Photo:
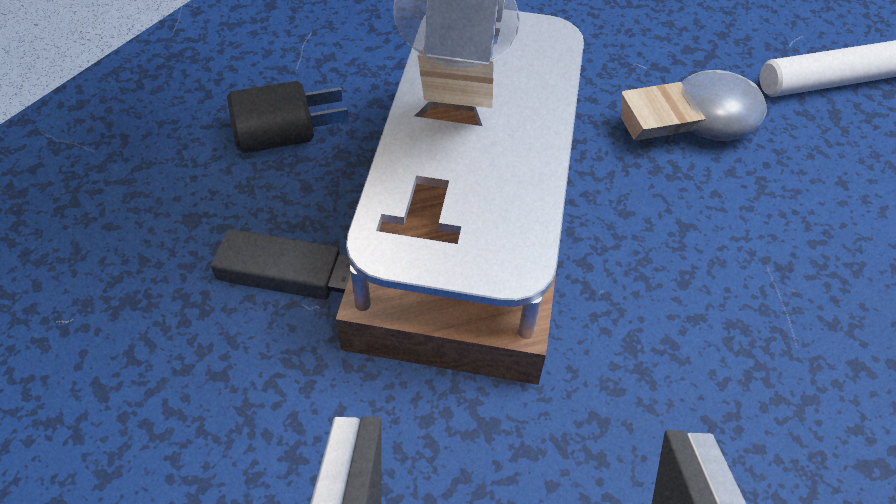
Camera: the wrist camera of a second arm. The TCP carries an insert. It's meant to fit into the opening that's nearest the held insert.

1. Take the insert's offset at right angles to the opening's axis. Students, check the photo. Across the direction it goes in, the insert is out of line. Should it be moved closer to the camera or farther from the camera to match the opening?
Closer

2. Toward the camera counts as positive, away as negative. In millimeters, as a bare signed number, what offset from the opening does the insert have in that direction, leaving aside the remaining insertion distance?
-1

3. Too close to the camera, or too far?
Too far.

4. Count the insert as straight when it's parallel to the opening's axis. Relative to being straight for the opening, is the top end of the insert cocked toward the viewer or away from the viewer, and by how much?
Toward the viewer, 18°

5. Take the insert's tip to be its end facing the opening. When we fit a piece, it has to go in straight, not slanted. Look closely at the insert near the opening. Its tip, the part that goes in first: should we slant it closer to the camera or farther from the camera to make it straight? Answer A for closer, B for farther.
A

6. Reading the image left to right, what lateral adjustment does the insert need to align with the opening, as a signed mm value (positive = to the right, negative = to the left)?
-3 mm

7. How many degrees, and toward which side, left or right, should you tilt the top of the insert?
3 degrees, right

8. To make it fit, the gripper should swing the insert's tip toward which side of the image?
Left

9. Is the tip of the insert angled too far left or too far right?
Too far right
